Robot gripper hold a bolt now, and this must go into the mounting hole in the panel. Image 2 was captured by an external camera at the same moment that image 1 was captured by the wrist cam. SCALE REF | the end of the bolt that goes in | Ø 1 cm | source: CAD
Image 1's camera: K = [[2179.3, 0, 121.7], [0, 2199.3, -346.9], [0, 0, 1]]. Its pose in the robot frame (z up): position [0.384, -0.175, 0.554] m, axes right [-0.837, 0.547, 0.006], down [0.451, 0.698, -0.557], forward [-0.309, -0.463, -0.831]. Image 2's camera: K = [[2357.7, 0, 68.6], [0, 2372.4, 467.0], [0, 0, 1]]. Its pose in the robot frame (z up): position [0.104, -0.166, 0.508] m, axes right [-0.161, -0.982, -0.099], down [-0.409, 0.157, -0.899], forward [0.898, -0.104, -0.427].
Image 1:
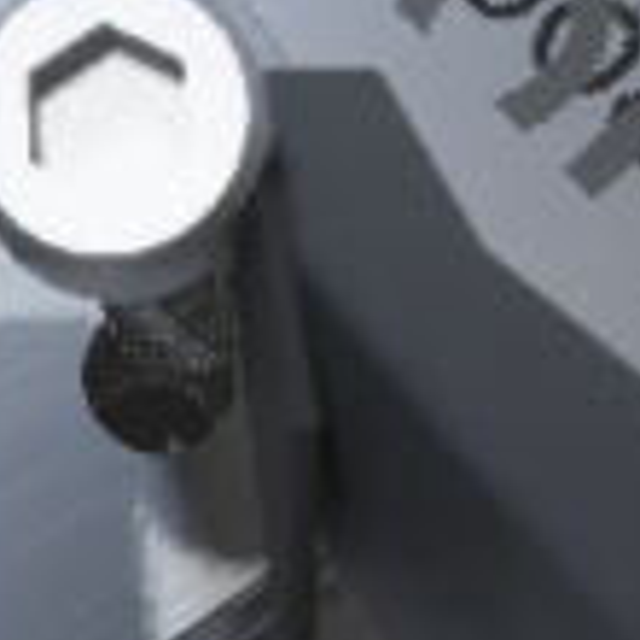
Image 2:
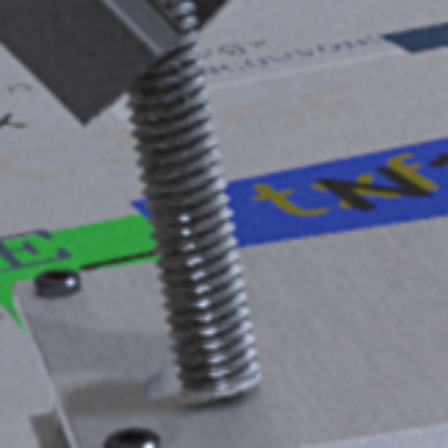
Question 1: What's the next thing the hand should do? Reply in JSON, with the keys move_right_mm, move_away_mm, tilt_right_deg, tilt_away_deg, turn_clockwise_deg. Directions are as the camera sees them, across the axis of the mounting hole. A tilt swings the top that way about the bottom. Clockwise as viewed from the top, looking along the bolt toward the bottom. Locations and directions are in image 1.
{"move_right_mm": -1.0, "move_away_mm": -4.6, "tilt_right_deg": 4, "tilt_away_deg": 9, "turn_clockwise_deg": 0}
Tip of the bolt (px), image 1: (178, 306)
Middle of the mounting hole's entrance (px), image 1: (159, 374)
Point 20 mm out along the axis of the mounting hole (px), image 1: (165, 284)
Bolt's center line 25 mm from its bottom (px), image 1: (154, 241)
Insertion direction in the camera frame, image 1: [-0.01, 0.56, 0.83]
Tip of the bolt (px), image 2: (219, 385)
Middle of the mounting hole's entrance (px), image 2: (188, 384)
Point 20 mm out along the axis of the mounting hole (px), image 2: (175, 224)
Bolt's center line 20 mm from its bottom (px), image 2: (189, 218)
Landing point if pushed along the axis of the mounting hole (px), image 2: (220, 392)
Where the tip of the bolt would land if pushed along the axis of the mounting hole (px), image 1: (177, 310)
